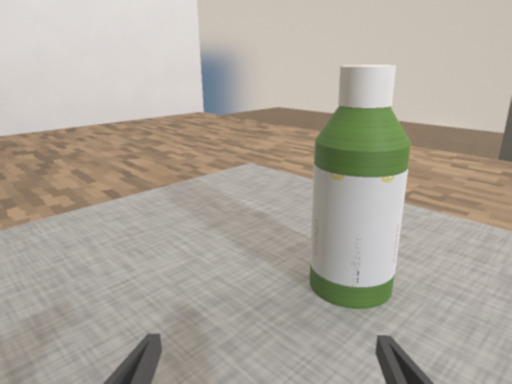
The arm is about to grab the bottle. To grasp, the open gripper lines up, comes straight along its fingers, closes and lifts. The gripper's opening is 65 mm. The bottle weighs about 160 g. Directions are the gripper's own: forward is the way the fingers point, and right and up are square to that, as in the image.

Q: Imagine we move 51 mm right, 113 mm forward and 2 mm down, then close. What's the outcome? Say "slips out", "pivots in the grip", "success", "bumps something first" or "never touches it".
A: success
